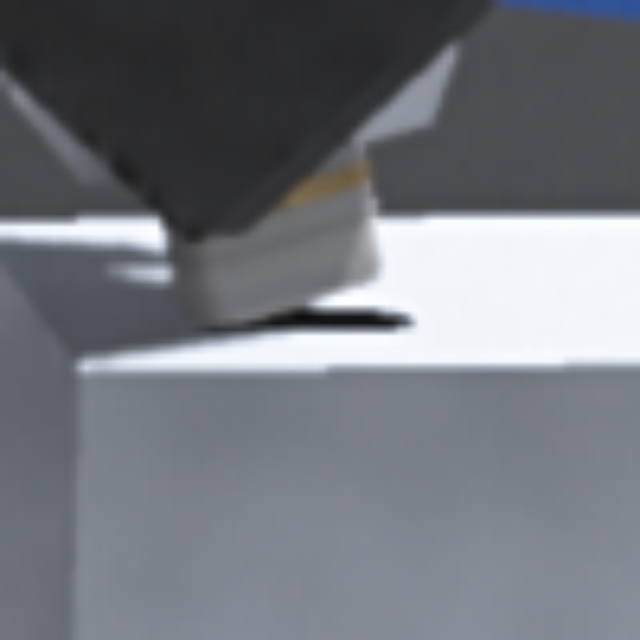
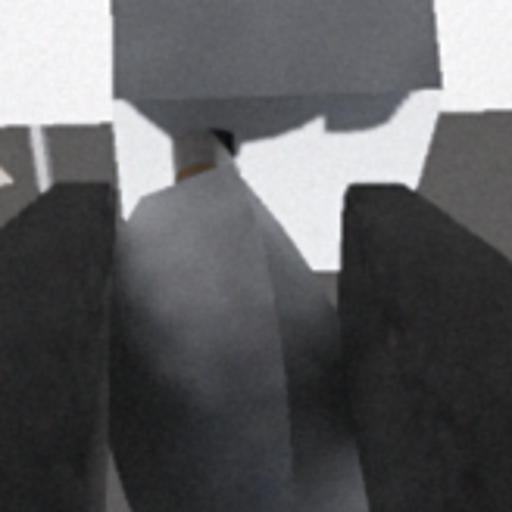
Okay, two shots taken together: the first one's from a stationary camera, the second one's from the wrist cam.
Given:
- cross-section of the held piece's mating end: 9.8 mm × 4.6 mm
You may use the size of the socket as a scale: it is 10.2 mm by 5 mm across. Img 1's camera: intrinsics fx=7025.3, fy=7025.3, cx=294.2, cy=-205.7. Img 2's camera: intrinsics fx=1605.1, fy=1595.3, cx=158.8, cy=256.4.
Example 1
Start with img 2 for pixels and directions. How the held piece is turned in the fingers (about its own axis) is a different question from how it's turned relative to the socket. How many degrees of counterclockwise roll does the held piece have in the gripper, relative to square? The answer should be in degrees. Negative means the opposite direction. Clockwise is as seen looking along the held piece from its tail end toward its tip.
+26.5
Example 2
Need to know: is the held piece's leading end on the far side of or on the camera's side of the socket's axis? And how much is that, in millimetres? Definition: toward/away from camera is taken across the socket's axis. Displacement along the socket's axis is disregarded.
Camera's side, 0.9 mm
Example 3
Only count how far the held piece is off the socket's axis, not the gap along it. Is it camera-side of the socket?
Yes.
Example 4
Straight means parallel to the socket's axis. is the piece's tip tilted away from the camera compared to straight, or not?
yes
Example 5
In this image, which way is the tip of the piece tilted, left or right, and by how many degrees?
Left, 4.5 degrees
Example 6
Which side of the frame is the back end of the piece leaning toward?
Right
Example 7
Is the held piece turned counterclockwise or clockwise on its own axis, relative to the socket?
Counterclockwise
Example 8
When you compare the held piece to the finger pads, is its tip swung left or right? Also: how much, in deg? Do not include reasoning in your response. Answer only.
Left, 5.7°
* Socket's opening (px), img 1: [300, 320]
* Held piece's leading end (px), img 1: [282, 299]
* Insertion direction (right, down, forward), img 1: [-0.03, 0.99, 0.14]
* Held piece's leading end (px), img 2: [205, 157]
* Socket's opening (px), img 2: [208, 151]
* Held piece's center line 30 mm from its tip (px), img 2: [243, 428]
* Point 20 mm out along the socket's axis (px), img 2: [216, 342]
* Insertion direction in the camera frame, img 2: [-0.02, -0.92, 0.38]
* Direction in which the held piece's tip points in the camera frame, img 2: [-0.09, -0.83, 0.55]
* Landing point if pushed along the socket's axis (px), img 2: [205, 147]
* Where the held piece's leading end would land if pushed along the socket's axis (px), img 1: [282, 322]
